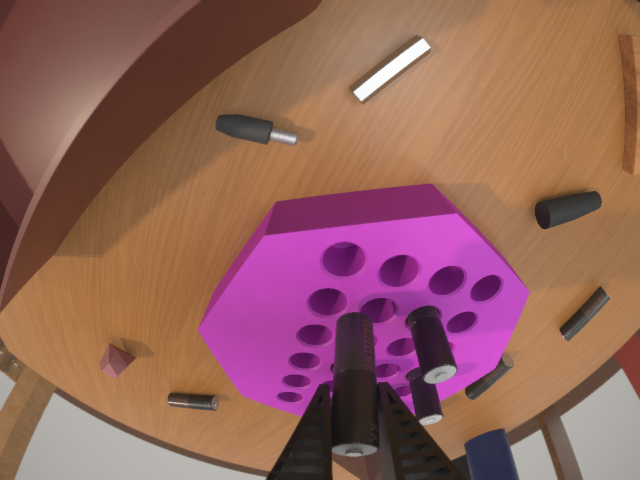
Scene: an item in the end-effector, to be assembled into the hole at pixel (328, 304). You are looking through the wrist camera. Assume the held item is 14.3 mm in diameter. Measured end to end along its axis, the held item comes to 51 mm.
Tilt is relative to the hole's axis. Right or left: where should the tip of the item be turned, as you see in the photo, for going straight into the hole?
left

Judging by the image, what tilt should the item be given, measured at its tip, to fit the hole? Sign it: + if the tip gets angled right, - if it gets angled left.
-3.2°

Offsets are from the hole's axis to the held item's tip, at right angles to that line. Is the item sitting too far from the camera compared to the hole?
Yes

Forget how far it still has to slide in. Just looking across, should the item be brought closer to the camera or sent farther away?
closer

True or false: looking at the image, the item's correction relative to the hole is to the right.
False

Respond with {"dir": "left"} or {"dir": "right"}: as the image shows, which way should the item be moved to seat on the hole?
{"dir": "left"}
